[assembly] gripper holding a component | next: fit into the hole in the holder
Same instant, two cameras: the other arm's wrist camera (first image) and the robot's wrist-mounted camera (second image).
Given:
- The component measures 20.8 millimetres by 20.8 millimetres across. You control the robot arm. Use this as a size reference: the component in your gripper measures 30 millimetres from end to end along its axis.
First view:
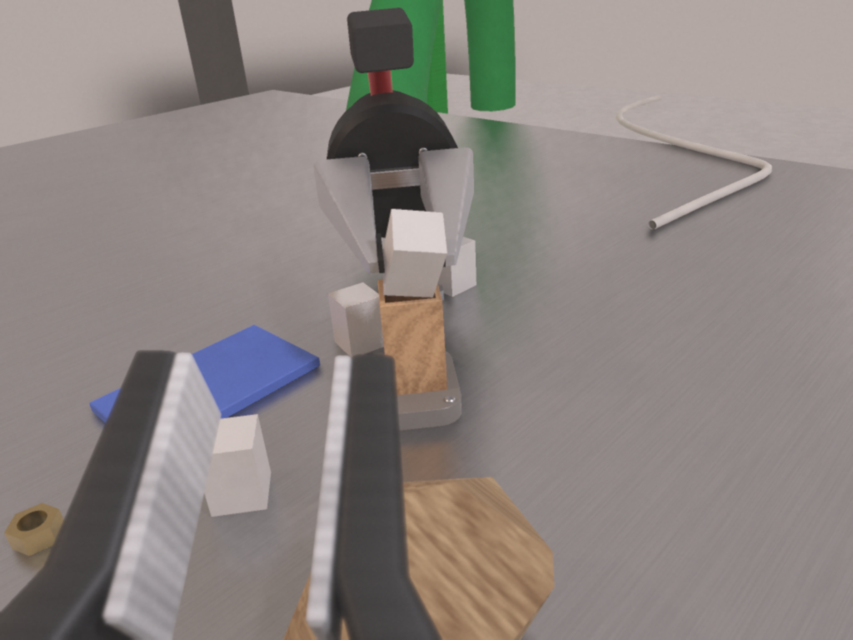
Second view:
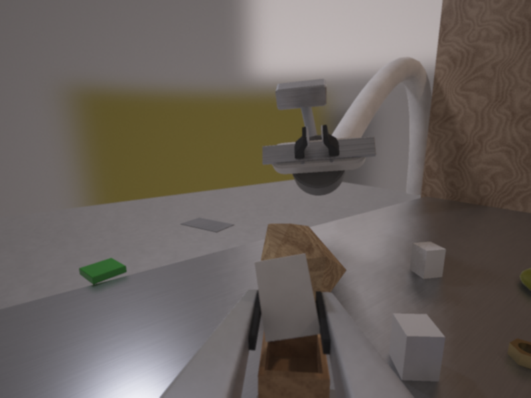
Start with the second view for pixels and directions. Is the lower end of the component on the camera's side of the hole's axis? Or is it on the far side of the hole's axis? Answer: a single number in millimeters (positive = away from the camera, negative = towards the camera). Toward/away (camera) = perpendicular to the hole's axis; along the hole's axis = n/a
+1.5
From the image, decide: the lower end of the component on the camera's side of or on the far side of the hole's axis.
Far side
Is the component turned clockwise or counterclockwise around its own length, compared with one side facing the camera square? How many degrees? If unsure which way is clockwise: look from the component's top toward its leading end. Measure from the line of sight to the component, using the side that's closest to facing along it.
3.5 deg clockwise
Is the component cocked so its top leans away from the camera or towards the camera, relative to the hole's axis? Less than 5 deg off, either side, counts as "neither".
Away
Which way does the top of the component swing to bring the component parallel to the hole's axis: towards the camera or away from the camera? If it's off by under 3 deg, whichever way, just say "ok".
Towards
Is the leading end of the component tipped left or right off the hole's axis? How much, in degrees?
11.3 deg right
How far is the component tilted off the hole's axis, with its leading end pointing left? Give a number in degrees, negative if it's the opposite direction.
-11.3
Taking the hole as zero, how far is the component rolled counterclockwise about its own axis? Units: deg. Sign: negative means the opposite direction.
0.0
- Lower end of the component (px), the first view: [407, 276]
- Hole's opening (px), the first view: [408, 289]
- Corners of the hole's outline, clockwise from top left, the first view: [382, 281], [430, 276], [436, 298], [385, 303]
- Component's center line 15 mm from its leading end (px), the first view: [412, 254]
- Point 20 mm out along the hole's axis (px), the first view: [405, 246]
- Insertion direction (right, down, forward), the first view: [0.06, 0.87, 0.48]
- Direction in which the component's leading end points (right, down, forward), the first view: [-0.18, 0.54, 0.82]
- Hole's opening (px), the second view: [293, 350]
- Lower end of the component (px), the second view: [294, 333]
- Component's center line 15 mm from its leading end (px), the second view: [287, 294]
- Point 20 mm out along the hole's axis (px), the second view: [293, 306]
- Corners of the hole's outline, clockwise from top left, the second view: [268, 331], [317, 333], [322, 373], [264, 370]
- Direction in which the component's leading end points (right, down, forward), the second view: [0.15, 0.94, -0.29]
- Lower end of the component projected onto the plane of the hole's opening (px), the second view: [293, 347]
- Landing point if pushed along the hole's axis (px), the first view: [408, 291]
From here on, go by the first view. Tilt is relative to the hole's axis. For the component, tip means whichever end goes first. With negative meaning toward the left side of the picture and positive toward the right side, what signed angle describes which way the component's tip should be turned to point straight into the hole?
+11.8°
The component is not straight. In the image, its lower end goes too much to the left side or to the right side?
left
